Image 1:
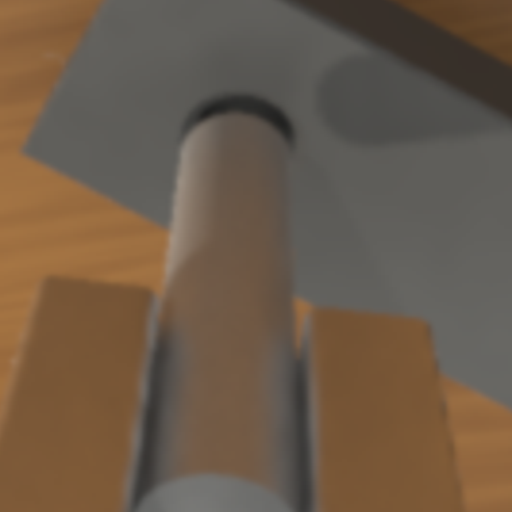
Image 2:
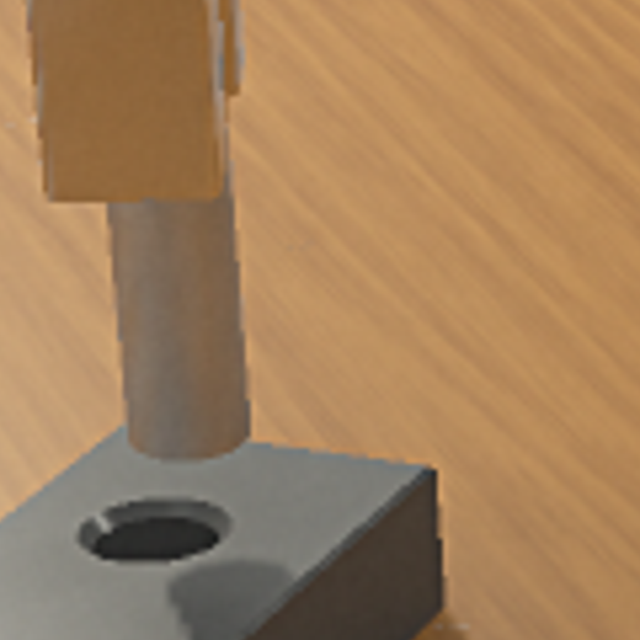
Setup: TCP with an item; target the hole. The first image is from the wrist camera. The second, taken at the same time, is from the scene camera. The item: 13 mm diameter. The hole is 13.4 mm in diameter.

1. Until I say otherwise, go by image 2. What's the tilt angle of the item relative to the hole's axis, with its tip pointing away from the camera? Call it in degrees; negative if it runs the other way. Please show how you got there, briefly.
If it were straight, the item would be seen about 67° from end-on
It's seen about 63° from end-on
Its tail end leans 67 - 63 = 4° closer to the camera, so its tip points farther from the camera
So: 4
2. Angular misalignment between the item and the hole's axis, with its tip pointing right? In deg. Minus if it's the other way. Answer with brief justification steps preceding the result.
Tip at (189, 432)
20 mm back along its center line: (174, 258)
If it were straight, that would be at (171, 253)
The difference has a component of 2.6 px right
At about 9.76 px/mm, that's 2.6 / 9.76 = 0.3 mm
Its tail end leans asin(0.3 / 20) = 1° that way, so its tip points left
So: -1
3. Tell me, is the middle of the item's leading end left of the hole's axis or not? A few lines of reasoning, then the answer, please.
Tip at (189, 432), hole at (155, 530)
Gap along the axis ≈ 10.8 mm
Pushed straight in, it lands at (199, 527)
Its miss has a component of 44.1 px right
Scale that way ≈ 9.47 px/mm
Offset = 44.1 / 9.47 = 4.7 mm
So: no
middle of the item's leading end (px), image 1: (235, 160)
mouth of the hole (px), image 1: (243, 146)
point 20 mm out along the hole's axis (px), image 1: (227, 237)
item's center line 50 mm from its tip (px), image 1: (218, 486)
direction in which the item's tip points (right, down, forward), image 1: [0.11, -0.45, 0.88]
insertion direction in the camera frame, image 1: [0.17, -0.47, 0.87]
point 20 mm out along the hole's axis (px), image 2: (136, 354)
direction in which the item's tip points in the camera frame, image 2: [0.03, 0.83, 0.56]
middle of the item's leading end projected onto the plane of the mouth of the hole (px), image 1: (244, 115)
